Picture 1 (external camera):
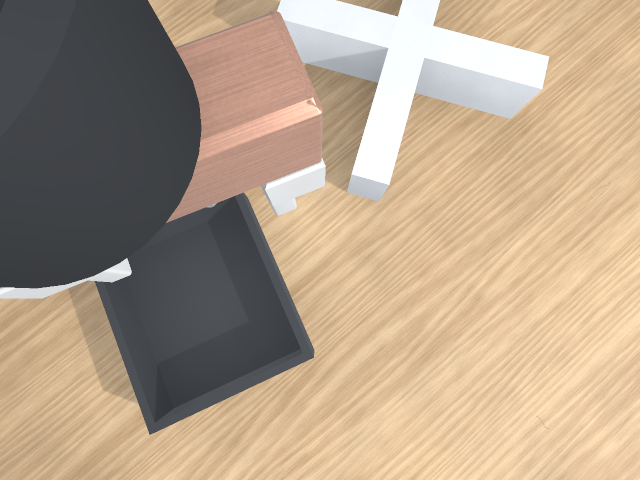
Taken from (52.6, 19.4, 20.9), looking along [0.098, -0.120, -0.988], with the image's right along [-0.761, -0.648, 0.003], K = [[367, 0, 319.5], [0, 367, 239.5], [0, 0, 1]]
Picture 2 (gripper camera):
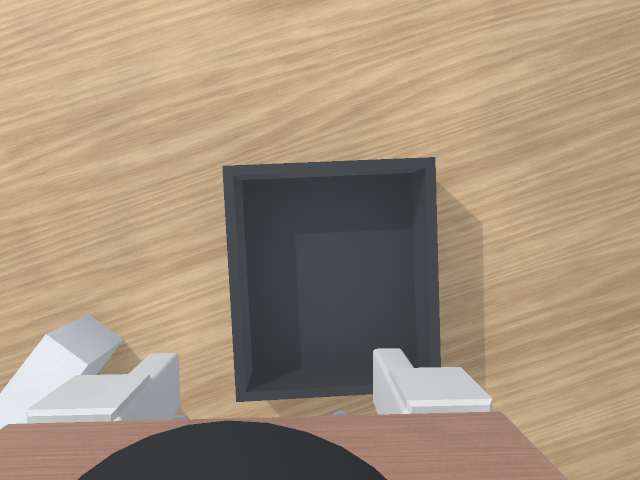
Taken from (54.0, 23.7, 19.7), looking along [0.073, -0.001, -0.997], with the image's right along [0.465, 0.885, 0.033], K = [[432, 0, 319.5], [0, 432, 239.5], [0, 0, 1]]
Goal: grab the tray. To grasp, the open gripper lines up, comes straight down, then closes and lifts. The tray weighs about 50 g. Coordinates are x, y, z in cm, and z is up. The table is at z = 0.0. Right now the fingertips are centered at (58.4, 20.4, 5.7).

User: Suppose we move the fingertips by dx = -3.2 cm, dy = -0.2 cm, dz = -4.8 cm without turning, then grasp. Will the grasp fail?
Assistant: No.
